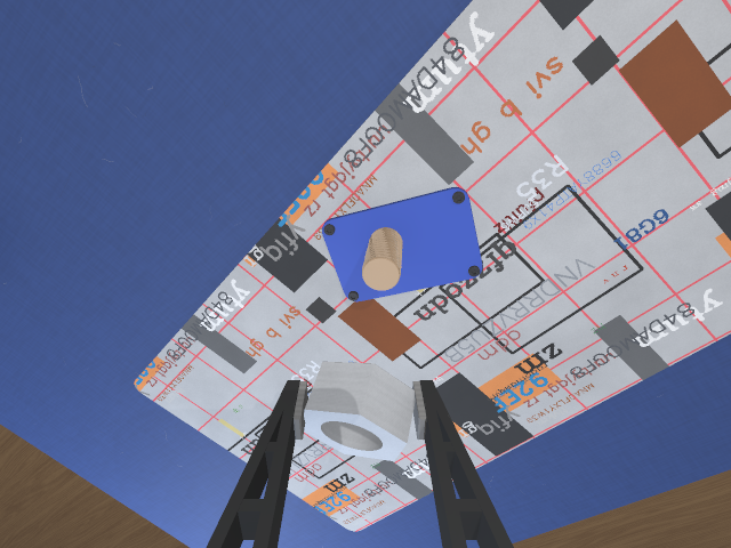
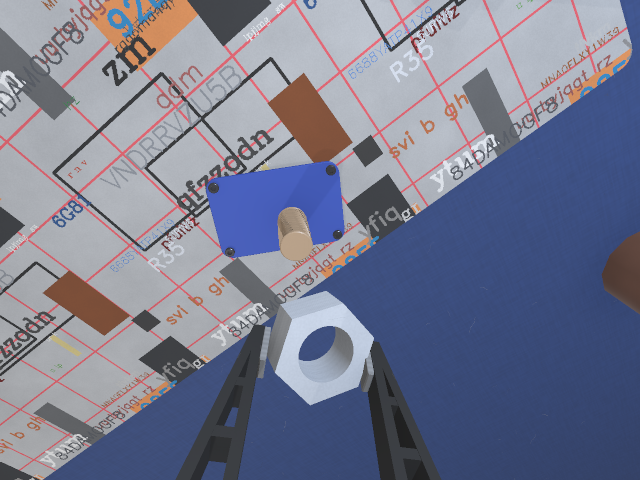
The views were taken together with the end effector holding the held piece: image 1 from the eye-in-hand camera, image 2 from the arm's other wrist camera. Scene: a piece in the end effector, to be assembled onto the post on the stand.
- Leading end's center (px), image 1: (365, 388)
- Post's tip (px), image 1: (380, 274)
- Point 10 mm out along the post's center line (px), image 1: (379, 284)
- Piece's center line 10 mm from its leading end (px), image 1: (357, 415)
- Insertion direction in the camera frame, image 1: [0.12, -0.47, 0.88]
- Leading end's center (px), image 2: (311, 335)
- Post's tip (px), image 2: (296, 246)
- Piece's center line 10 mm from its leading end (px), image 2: (319, 346)
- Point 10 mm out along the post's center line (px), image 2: (297, 255)
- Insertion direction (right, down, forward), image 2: [-0.12, -0.43, 0.89]
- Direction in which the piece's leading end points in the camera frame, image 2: [-0.32, -0.12, 0.94]
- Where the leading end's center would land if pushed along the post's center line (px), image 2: (296, 244)
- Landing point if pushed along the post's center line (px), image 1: (381, 277)

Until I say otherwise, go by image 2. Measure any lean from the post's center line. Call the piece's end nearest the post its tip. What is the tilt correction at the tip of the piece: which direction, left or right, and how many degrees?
Right, 14°

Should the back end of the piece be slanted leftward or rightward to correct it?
It should be slanted leftward.

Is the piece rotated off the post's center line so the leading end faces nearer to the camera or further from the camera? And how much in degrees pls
16° further

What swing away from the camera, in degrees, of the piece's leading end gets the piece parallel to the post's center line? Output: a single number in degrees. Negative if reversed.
-16

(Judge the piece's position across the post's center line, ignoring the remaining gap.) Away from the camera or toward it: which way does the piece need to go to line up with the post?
away

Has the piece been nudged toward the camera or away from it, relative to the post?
Toward it

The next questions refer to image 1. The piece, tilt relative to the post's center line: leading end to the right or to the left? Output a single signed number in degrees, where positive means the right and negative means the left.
7

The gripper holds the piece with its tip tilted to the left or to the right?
The tip is tilted to the right.
